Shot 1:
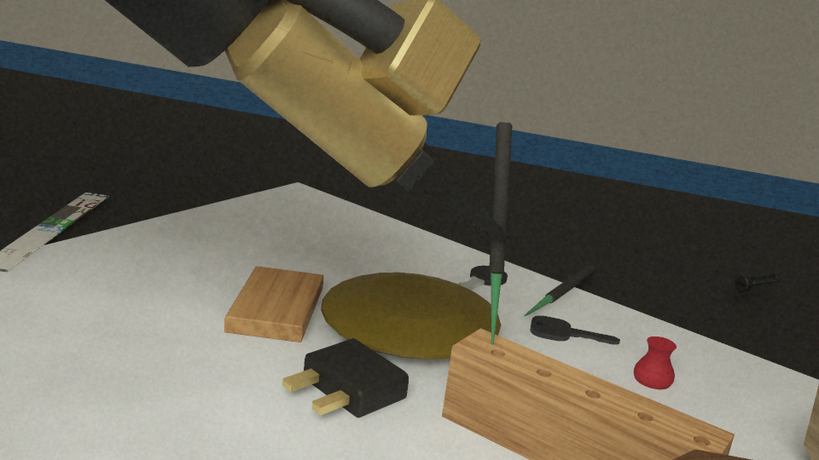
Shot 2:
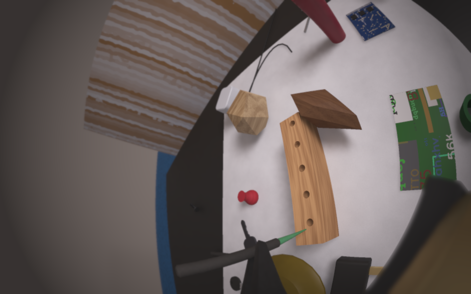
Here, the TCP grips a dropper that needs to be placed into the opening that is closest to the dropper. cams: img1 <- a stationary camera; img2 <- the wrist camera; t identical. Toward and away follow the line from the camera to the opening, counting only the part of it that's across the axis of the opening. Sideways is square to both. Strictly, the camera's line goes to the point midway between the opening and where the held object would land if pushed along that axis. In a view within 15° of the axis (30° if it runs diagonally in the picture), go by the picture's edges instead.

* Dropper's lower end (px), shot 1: [492, 344]
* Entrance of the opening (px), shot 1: [498, 353]
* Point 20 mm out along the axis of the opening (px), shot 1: [505, 312]
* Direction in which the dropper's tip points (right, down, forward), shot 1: [-0.04, 0.98, 0.18]
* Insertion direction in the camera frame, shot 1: [-0.12, 0.93, 0.36]
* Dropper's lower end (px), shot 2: [306, 229]
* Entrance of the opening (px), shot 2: [309, 222]
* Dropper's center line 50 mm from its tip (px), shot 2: [257, 250]
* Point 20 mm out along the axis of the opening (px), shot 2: [296, 224]
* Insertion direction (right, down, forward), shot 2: [0.79, 0.26, 0.56]
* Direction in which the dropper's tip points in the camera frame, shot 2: [0.83, 0.06, 0.55]
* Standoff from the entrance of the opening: 1.3 mm
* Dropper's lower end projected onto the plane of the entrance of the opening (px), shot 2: [306, 229]
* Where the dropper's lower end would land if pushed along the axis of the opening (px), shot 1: [492, 346]
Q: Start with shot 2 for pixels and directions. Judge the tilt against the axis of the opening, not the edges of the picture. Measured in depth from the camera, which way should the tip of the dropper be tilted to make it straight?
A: Away from the camera
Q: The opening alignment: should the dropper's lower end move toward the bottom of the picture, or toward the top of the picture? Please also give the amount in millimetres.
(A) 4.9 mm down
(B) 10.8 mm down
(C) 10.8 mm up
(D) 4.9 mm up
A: D
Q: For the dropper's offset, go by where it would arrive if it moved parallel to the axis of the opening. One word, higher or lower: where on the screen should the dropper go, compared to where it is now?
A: higher
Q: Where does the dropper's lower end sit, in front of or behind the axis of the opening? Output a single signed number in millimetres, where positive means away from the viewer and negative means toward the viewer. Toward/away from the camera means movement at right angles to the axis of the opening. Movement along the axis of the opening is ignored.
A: 3.5
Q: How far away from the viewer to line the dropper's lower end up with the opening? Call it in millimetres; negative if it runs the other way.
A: -3.5
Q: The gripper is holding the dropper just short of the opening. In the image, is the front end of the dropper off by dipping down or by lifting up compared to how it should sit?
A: up
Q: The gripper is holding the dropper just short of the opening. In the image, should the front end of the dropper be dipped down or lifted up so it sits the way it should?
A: down
